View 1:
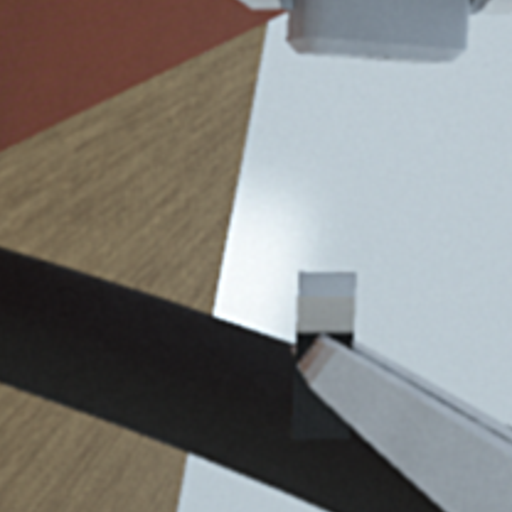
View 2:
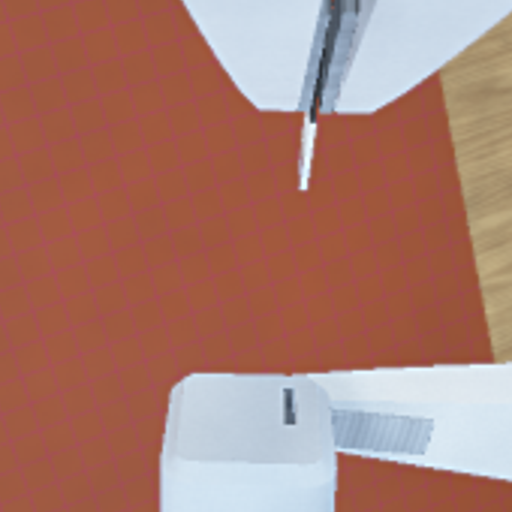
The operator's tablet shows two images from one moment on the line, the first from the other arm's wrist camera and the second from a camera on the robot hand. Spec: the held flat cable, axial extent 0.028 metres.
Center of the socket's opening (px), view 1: (361, 56)
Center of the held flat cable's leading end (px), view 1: (327, 272)
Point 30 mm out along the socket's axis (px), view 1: (348, 231)
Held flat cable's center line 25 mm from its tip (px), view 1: (321, 422)
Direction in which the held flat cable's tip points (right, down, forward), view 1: [0.05, -1.00, 0.07]
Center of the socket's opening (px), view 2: (289, 404)
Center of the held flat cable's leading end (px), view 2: (302, 177)
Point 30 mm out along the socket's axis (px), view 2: (297, 229)
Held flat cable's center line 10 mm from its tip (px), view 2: (311, 112)
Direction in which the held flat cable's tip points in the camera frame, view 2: [-0.11, 0.92, 0.39]
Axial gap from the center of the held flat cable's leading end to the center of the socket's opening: 37.0 mm
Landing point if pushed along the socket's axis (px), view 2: (291, 393)
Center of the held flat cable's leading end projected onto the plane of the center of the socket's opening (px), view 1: (343, 54)

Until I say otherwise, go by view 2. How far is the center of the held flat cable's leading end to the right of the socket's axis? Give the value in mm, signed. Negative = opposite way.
0.3

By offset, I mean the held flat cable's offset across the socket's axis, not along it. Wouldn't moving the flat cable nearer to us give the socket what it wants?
Yes

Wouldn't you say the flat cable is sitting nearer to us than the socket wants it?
No

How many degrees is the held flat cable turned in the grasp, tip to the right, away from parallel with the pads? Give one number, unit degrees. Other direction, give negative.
-5

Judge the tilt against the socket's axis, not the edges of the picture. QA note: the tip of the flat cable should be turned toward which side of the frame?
Right

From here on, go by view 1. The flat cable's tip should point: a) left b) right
b

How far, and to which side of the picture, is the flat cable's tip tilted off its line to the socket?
2° to the left
